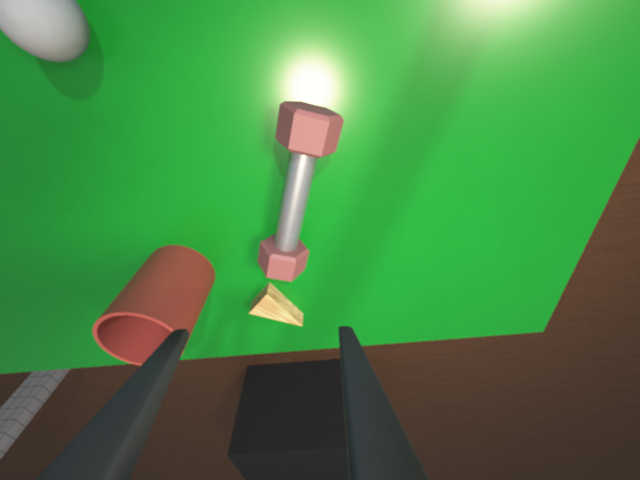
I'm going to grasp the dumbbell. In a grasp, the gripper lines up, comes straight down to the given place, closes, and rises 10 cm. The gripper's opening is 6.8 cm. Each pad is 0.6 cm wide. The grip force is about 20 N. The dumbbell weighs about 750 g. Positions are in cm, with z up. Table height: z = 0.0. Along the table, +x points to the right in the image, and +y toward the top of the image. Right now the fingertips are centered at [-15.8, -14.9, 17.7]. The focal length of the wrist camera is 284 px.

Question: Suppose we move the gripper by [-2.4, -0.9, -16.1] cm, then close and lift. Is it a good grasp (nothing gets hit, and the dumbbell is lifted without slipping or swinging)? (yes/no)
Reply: no

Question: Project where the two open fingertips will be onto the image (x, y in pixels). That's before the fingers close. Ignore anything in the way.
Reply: [230, 197] and [302, 195]
